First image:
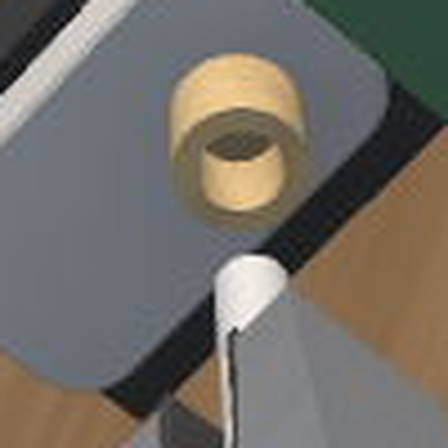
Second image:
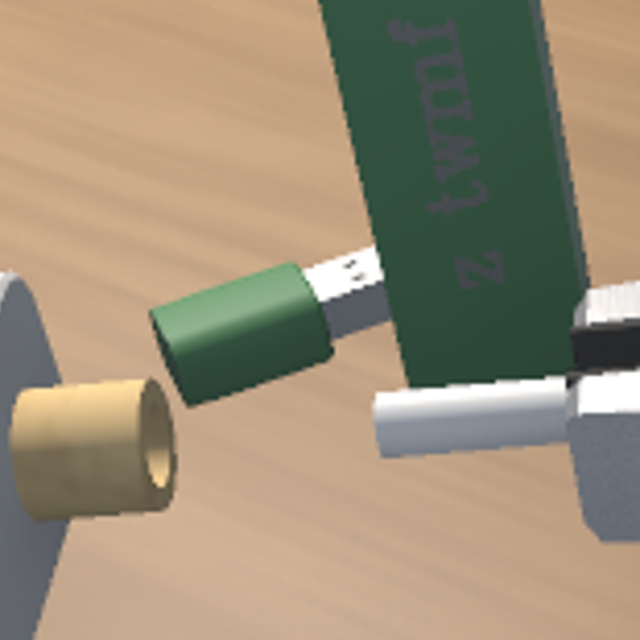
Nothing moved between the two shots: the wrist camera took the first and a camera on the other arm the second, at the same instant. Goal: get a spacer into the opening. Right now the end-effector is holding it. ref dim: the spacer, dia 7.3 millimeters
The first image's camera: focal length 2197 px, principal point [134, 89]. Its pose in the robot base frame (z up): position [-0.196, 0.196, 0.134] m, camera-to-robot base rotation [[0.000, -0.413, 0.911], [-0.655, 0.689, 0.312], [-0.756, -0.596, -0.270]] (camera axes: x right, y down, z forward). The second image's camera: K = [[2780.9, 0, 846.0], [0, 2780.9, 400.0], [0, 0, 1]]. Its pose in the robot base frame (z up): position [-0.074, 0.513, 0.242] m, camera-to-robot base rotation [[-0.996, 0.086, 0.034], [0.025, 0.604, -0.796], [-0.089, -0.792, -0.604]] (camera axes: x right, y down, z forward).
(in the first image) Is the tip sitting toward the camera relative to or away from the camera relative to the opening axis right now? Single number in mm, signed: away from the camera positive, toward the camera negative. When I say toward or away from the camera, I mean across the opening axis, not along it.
0.0
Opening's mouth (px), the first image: [241, 171]
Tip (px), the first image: [252, 288]
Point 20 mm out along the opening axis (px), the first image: [250, 262]
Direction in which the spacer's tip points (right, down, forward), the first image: [0.00, -0.41, 0.91]
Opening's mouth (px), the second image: [157, 444]
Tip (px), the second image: [381, 425]
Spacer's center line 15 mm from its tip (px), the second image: [515, 414]
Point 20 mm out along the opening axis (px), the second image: [335, 429]
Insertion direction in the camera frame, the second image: [-1.00, 0.09, 0.03]
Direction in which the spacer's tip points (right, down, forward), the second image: [-1.00, 0.08, 0.03]
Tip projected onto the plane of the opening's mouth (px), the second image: [157, 445]
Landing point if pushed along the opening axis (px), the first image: [240, 171]
